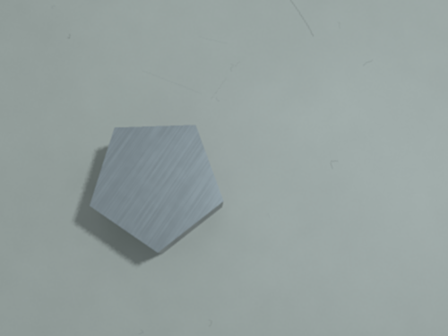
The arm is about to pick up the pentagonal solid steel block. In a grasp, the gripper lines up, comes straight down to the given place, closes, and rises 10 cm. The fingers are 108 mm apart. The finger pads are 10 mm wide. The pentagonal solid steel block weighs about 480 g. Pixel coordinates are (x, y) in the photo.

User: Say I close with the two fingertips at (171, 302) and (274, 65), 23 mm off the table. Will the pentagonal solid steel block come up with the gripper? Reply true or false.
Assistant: false
